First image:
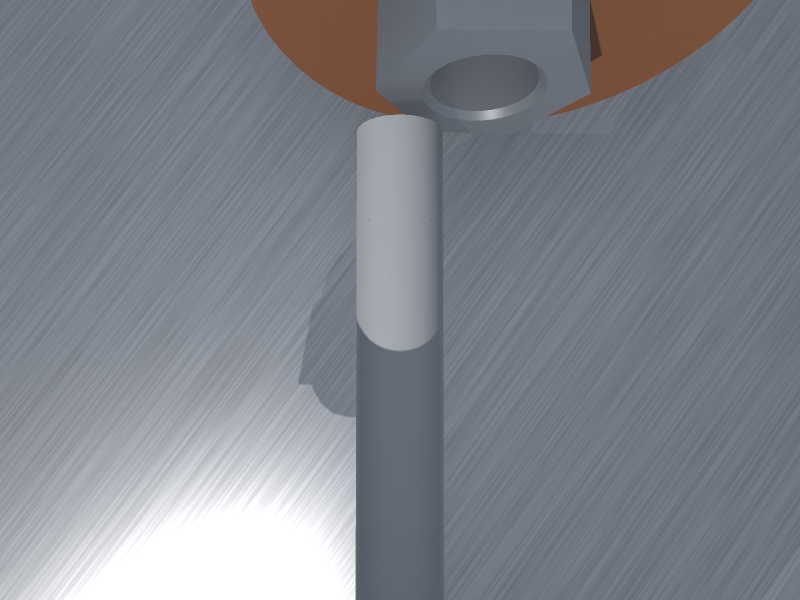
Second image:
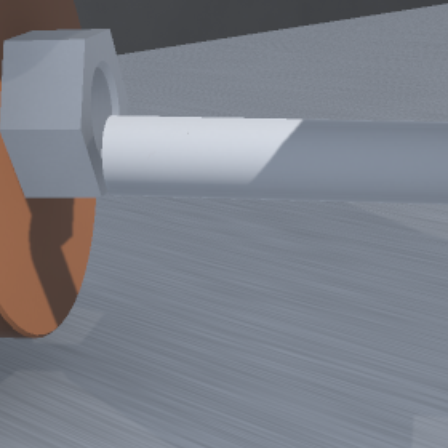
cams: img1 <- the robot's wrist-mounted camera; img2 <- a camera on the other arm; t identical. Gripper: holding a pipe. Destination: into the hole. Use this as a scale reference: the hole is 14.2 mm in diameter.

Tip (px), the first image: (399, 133)
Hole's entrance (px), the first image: (483, 92)
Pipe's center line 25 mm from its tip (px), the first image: (399, 309)
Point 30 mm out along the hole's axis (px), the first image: (481, 319)
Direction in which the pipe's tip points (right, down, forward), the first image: [0.00, -1.00, 0.03]
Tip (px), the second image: (112, 155)
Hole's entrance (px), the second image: (105, 112)
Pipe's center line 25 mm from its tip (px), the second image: (268, 159)
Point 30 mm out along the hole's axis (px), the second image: (284, 110)
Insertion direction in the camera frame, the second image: [-0.99, -0.04, 0.15]
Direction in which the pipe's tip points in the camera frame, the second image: [-0.99, -0.06, 0.12]
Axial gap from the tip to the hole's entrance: 3.7 mm
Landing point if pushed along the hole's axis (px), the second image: (90, 156)
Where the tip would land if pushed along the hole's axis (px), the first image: (400, 108)

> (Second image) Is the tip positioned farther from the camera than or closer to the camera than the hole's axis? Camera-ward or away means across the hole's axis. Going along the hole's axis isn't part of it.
Closer

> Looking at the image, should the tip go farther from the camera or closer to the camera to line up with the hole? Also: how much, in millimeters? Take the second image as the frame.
9.9 mm farther

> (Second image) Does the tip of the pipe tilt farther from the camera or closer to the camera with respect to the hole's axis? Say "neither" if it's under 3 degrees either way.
neither

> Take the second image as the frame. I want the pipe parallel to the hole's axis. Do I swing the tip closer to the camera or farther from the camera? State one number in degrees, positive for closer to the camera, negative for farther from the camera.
-1

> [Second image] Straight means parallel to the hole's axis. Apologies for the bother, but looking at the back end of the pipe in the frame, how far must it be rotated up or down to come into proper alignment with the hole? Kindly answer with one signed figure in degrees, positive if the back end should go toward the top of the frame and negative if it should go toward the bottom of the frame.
+2°

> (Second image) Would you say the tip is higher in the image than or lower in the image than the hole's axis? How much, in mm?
6.7 mm lower

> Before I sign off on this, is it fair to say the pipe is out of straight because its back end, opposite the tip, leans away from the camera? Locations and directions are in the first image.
Yes
